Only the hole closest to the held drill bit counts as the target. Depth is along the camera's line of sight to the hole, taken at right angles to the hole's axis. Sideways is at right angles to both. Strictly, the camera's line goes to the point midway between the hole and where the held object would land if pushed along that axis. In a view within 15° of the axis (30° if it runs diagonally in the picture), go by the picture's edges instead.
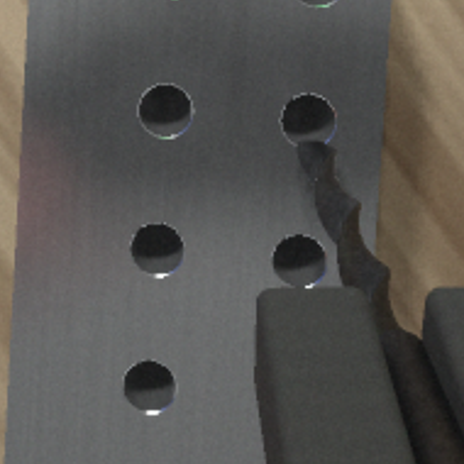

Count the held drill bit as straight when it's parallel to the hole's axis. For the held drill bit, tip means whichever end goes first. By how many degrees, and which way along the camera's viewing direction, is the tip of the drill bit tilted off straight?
6° toward the camera
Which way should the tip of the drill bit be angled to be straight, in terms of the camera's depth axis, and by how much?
Away from the camera, 6°
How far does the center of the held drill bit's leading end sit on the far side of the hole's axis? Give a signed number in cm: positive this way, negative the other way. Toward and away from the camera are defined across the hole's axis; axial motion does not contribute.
+0.26
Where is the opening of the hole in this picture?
(308, 121)
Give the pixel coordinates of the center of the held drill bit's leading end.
(315, 148)
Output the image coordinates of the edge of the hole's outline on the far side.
(320, 145)
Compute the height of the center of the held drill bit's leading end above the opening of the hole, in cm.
0.25
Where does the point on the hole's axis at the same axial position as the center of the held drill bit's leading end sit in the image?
(311, 127)
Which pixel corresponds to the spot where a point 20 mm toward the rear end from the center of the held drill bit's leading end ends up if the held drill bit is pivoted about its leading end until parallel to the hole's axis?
(347, 215)
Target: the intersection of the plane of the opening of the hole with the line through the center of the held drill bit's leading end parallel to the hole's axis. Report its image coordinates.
(312, 142)
